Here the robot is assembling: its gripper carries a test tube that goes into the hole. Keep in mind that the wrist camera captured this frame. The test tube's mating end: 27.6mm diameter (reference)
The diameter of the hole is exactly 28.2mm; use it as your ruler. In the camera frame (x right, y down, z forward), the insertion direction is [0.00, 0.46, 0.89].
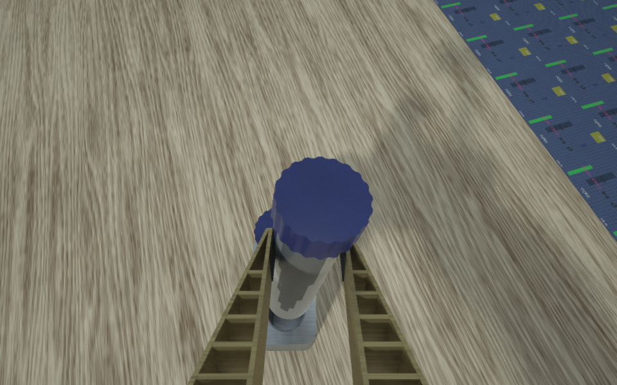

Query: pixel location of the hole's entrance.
[285, 310]
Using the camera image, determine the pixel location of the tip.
[288, 296]
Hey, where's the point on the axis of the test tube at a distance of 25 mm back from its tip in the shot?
[293, 284]
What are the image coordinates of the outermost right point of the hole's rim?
[303, 310]
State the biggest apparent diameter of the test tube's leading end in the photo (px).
40
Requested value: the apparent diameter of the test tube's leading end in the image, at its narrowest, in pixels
39
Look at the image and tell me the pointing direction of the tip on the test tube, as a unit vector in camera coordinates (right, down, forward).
[-0.14, 0.52, 0.84]
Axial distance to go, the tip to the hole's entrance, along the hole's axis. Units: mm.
Unclear from nearly end-on: roughly 36 to 66 mm. A side view would help.
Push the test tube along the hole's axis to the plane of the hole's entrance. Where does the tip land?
[292, 311]
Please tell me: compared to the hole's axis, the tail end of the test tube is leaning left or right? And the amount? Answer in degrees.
8 deg right
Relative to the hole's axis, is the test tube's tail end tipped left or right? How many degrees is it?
8 deg right
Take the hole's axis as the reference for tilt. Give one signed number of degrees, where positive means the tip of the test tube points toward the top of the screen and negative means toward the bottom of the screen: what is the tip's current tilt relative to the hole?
-4
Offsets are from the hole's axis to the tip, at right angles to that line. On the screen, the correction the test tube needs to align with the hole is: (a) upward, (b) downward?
(a) upward
